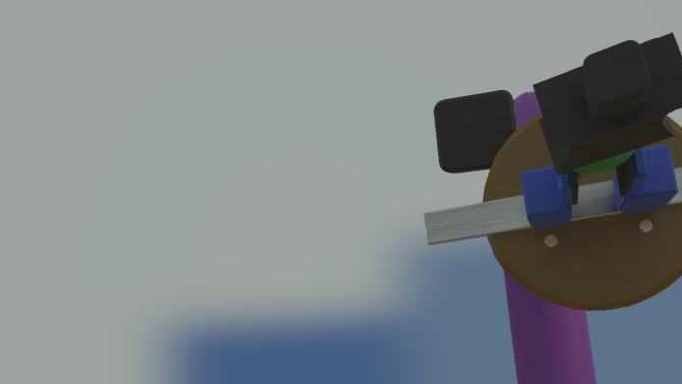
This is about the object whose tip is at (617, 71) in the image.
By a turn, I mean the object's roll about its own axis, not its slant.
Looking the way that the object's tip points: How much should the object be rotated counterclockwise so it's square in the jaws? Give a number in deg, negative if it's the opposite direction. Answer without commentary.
8
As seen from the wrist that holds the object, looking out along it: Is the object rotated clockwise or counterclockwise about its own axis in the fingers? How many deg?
Clockwise, 8 degrees
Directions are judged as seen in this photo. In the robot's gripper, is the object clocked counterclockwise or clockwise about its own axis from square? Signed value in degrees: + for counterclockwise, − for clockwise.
8
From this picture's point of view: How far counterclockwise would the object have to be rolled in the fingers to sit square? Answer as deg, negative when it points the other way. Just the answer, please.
-8
